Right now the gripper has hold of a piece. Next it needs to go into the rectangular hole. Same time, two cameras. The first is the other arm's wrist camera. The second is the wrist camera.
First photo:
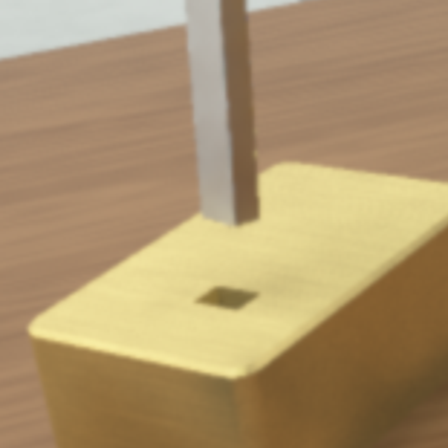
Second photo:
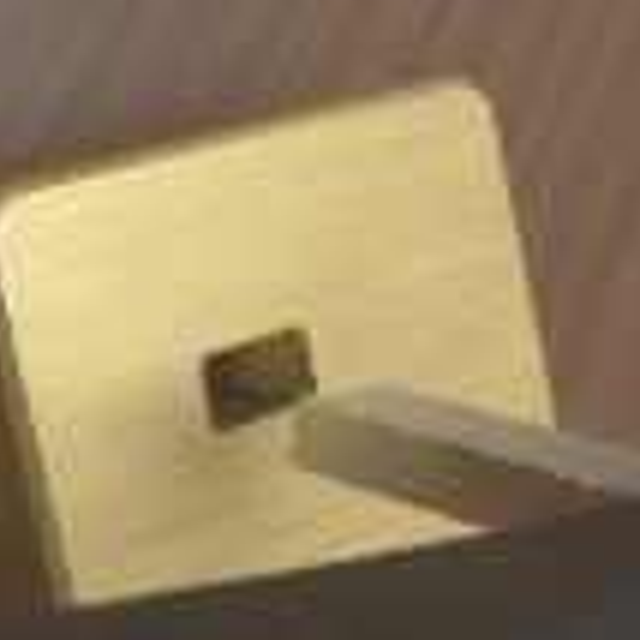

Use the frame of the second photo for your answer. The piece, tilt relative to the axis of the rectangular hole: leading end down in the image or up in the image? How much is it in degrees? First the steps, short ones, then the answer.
Leading end at x=339, y=424
30 mm back along its center line: x=590, y=499
If it were straight, that would be at x=589, y=445
The difference has a component of 54.0 px down in the image
At about 15.43 px/mm, that's 54.0 / 15.43 = 3.5 mm
Its rear end leans asin(3.5 / 30) = 7° that way, so its leading end points up in the image
So: Up, 7°
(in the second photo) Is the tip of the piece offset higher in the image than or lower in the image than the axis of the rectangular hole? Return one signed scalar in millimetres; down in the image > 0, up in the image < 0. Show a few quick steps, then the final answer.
Leading end at x=339, y=424, rectangular hole at x=259, y=378
Gap along the axis ≈ 11.7 mm
Pushed straight in, it lands at x=256, y=417
Its miss has a component of 39.2 px down in the image
Scale that way ≈ 13.1 px/mm
Offset = 39.2 / 13.1 = 3.0 mm
So: 3.0
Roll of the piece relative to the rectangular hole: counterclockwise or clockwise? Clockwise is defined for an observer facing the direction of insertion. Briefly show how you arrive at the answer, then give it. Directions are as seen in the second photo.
Across its leading end, its midline runs from x=337, y=458 to x=340, y=389
Matched to the rectangular hole, that would run from x=344, y=457 to x=334, y=391
So it's rolled about 11° clockwise
So: Clockwise
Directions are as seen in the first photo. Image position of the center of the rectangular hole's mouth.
x=227, y=297
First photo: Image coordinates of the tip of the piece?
x=231, y=219
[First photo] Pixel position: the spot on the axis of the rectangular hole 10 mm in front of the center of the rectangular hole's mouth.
x=216, y=237
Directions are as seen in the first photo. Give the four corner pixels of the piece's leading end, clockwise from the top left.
x=201, y=219, x=227, y=210, x=261, y=220, x=235, y=229
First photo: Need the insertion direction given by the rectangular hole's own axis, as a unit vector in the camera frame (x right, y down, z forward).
[0.11, 0.84, 0.53]
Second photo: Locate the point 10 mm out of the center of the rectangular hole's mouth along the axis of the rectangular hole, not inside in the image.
x=330, y=382
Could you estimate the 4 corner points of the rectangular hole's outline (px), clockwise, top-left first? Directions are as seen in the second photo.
x=196, y=357, x=303, y=322, x=320, y=397, x=214, y=436
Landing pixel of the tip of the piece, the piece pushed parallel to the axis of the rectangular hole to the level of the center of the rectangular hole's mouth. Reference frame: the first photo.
x=243, y=290
